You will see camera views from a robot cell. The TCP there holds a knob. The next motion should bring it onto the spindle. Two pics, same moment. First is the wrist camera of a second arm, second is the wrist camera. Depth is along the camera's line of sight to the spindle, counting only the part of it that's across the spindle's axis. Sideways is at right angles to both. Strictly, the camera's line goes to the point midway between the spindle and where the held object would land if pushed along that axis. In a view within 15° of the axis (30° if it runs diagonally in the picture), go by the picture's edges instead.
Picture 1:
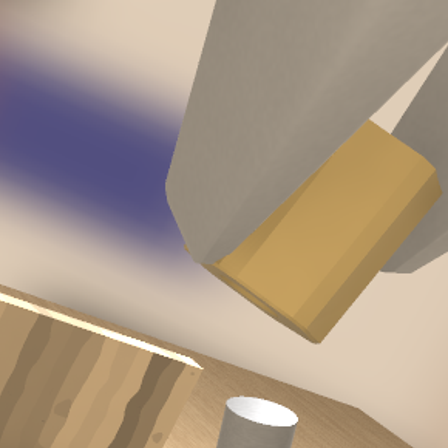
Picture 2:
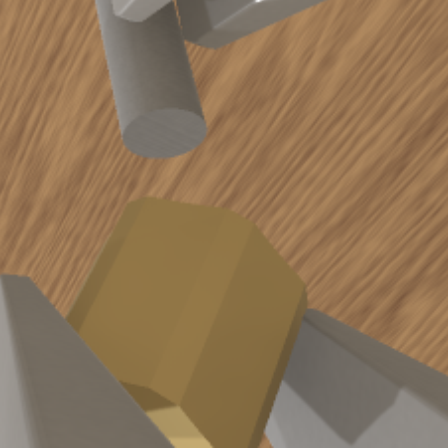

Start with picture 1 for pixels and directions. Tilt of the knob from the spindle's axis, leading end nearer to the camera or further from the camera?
Nearer
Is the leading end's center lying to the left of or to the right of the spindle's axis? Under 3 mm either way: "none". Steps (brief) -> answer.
Leading end at (248,295), spindle at (261,410)
Gap along the axis ≈ 11.2 mm
Pushed straight on, it lands at (225,397)
Its miss has a component of 37.9 px to the left
Scale that way ≈ 10.36 px/mm
Offset = 37.9 / 10.36 = 3.7 mm
=> Left
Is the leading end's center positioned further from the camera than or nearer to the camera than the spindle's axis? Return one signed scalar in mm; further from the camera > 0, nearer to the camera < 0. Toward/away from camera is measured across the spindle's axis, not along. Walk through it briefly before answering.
Picture 1: leading end at (248,295), spindle at (261,410)
Picture 2: leading end at (201,270), spindle at (164,134)
Let g be the gap along the axis, d the offset away from picture 1's camera, and s the offset to the right in picture 1
s ≈ -3.7 mm
In picture 1 it looks 10.9 mm out along the axis: 0.94 g + 0.34 d + 0.01 s = 10.9
In picture 2 it looks 0.5 mm across the axis (right is positive): -0.91 d - 0.41 s = 0.5
Solving: g = 11.2 mm, d = 1.1 mm
=> 1.1
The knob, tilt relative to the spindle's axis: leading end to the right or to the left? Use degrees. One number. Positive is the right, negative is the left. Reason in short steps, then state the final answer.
Leading end at (248,295)
10 mm back along its center line: (312,216)
If it were straight, that would be at (270,199)
The difference has a component of 44.9 px to the right
At about 10.78 px/mm, that's 44.9 / 10.78 = 4.2 mm
Its back end leans asin(4.2 / 10) = 25° that way, so its leading end points to the left
=> -25
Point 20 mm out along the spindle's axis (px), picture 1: (306,219)
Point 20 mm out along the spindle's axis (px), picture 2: (213,349)
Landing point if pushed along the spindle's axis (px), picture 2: (175,158)
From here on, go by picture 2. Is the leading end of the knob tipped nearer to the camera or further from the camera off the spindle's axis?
Further
